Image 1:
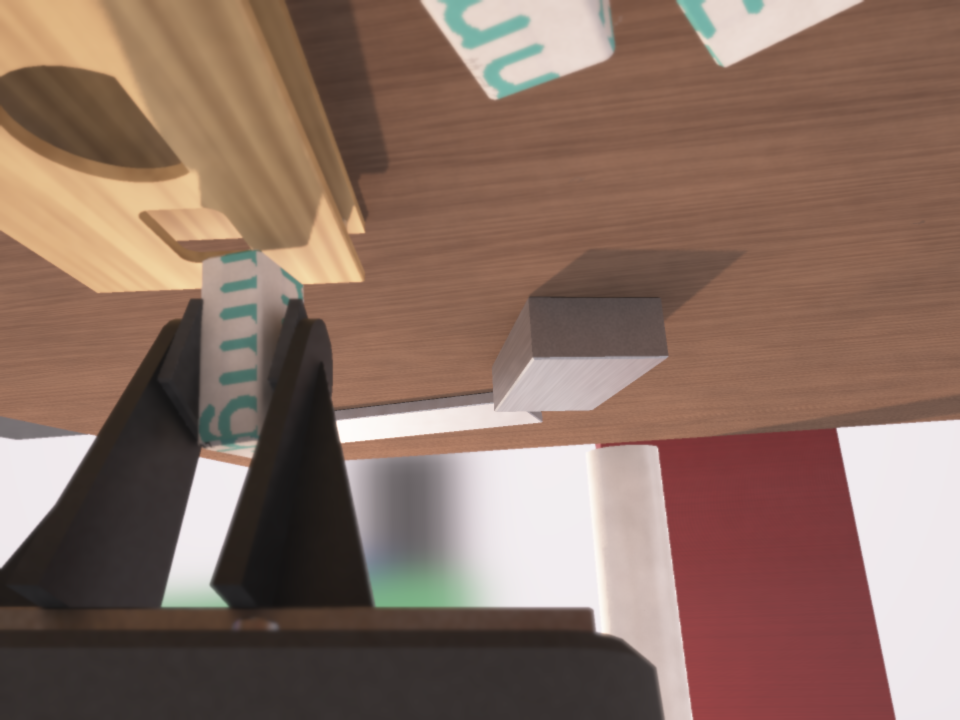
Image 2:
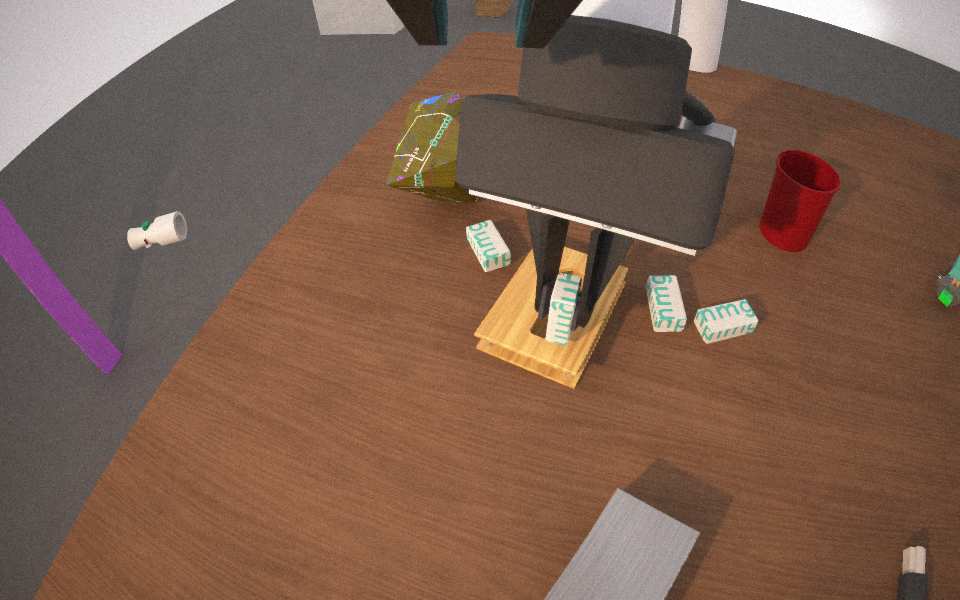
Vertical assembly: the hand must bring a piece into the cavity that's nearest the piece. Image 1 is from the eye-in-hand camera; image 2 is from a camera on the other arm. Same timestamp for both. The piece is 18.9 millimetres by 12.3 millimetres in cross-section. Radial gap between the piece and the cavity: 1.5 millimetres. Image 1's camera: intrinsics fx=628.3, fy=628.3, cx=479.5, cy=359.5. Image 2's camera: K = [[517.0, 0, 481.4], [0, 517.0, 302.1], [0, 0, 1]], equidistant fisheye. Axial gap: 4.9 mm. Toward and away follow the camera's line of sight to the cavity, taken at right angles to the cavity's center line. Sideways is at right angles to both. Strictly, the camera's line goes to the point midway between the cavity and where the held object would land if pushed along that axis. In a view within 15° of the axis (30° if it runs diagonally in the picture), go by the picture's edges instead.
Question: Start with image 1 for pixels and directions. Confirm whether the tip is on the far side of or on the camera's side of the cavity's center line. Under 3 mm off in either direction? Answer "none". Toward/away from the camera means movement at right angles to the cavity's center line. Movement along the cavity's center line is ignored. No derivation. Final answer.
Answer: none
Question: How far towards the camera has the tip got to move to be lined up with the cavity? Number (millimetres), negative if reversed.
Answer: 1.7
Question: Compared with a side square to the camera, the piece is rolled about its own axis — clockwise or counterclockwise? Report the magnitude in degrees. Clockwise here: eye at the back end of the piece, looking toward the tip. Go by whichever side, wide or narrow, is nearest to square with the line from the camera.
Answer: 30° counterclockwise
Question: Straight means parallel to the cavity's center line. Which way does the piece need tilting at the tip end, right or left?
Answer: Right
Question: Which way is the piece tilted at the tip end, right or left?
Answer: Left
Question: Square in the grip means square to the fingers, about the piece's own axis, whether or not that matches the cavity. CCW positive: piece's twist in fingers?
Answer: +11°
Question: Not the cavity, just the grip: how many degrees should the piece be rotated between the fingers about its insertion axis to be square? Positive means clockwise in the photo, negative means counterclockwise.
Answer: 11°
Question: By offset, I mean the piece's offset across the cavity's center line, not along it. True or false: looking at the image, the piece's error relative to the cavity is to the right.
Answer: True
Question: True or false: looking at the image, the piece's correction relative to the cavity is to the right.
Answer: False
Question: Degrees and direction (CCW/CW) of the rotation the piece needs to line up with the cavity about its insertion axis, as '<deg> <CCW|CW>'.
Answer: 11 CW
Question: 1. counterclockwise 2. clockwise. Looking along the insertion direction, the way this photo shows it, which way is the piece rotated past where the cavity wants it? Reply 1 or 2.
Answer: 1
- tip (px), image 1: [255, 271]
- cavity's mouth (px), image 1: [201, 238]
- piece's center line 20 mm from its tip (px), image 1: [256, 368]
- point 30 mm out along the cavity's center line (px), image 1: [188, 390]
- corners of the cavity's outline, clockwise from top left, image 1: [130, 210], [218, 207], [260, 260], [186, 263]
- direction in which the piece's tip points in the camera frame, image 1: [-0.10, -0.96, 0.27]
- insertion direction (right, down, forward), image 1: [-0.05, -0.96, 0.28]
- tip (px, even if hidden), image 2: [559, 330]
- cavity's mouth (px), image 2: [549, 323]
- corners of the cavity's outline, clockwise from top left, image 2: [544, 304], [569, 313], [553, 342], [528, 332]
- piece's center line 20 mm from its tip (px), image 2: [563, 307]
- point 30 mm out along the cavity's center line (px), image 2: [550, 287]
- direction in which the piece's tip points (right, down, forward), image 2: [0.02, 0.62, 0.78]
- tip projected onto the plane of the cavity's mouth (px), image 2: [559, 335]
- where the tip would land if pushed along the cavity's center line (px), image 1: [257, 248]
